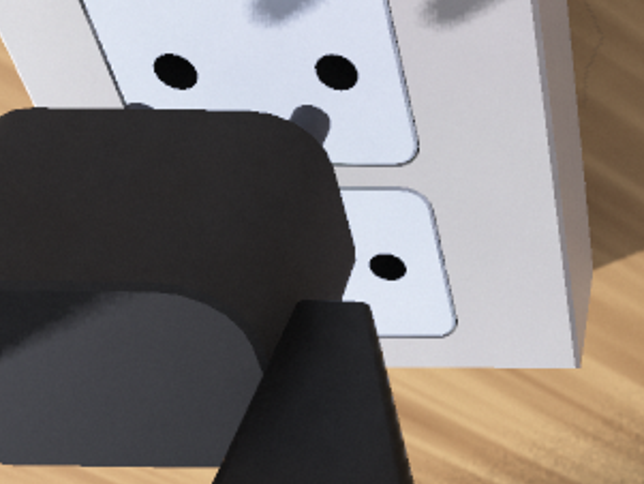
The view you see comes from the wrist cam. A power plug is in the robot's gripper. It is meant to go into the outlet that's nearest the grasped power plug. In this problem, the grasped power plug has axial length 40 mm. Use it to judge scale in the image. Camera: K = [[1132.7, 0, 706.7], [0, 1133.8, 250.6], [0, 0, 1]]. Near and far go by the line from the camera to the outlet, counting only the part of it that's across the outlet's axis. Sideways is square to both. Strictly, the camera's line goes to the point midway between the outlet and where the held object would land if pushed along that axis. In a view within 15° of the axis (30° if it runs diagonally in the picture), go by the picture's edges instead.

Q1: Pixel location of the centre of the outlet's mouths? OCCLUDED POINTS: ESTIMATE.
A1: (256, 72)

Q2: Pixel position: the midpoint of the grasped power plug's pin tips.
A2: (228, 117)

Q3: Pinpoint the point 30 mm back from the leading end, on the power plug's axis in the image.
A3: (123, 304)

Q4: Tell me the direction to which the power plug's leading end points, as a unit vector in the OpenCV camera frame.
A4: [0.01, -0.67, 0.74]

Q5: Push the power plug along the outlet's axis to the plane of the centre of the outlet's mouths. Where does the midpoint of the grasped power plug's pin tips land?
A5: (250, 78)

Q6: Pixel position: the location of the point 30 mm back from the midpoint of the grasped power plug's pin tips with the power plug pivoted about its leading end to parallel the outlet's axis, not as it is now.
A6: (123, 304)

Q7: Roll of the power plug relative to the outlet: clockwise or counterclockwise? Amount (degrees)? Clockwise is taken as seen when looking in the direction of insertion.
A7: Clockwise, 1°

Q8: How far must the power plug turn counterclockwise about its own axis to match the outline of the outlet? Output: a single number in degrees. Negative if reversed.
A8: +1

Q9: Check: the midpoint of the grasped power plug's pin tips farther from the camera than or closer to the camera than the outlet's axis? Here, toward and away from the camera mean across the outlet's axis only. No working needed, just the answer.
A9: Farther

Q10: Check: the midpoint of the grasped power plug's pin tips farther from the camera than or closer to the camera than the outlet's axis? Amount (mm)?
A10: Farther, 1.2 mm

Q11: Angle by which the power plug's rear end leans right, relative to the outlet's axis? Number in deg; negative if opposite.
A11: 0

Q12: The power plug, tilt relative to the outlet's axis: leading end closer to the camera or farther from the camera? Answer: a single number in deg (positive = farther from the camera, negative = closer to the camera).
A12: 0

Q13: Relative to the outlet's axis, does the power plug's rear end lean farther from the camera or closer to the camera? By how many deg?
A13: 0°

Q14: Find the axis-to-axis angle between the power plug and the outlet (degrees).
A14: 0°

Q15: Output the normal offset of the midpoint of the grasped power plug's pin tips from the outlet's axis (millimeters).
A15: 1.3 mm
